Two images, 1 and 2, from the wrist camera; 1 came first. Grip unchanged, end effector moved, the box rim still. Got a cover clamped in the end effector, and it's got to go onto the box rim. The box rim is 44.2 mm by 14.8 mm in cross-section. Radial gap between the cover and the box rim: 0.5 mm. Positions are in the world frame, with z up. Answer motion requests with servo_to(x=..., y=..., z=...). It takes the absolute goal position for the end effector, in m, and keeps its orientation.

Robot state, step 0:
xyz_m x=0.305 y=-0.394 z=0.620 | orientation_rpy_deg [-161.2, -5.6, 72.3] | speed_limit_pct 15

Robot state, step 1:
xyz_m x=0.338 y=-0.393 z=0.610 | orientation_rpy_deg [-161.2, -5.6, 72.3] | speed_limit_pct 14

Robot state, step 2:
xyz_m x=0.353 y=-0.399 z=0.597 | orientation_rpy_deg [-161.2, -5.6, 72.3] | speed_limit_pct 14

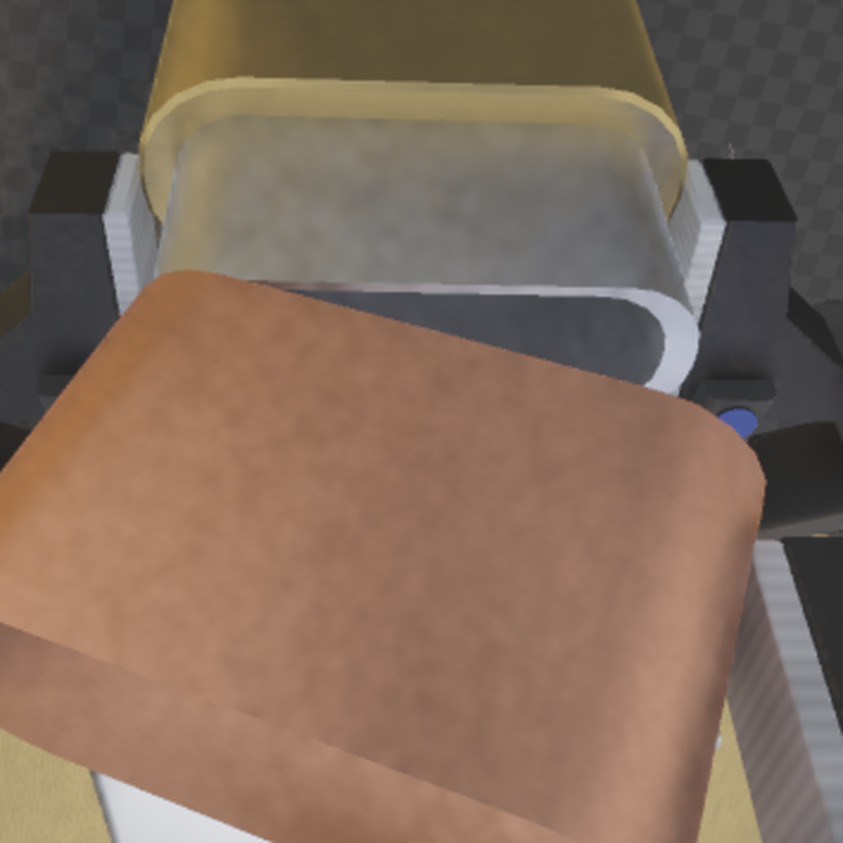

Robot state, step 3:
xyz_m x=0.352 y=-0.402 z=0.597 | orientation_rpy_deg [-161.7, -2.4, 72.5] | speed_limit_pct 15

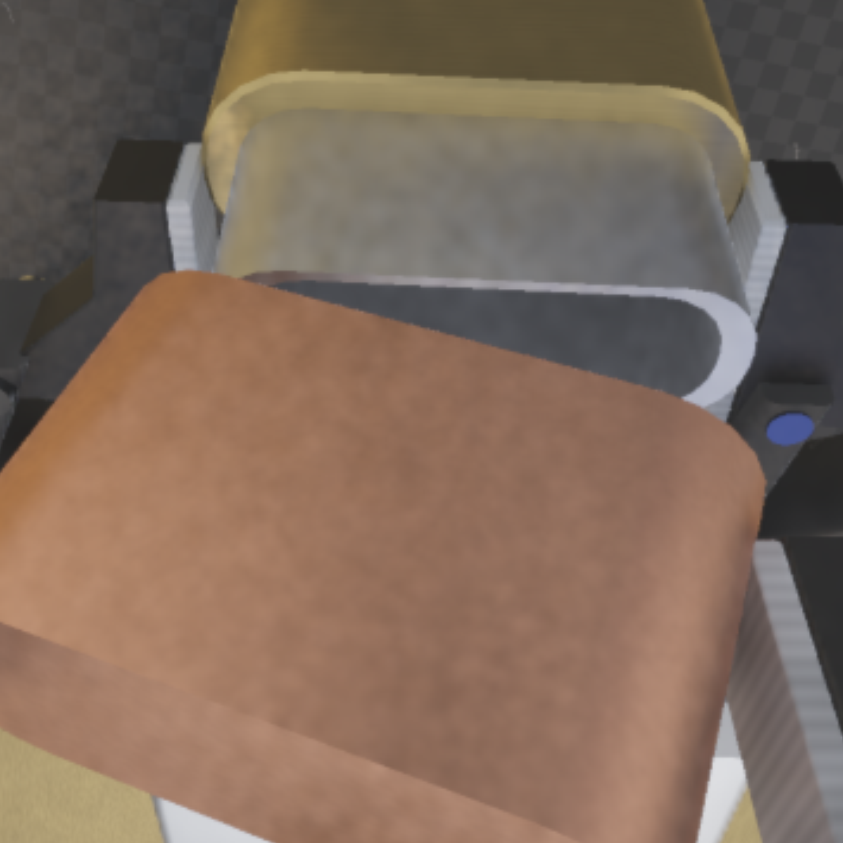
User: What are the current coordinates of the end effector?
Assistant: x=0.352 y=-0.402 z=0.597

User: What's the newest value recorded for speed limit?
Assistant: 15%

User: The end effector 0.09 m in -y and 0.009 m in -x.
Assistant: servo_to(x=0.343, y=-0.492, z=0.597)

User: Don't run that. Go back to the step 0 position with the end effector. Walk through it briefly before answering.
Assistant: Now at x=0.352 y=-0.402 z=0.597
Move by x=-0.047 y=0.008 z=0.023
x: 0.352 - 0.047 = 0.305
y: -0.402 + 0.008 = -0.394
z: 0.597 + 0.023 = 0.620
Answer: servo_to(x=0.305, y=-0.394, z=0.620)
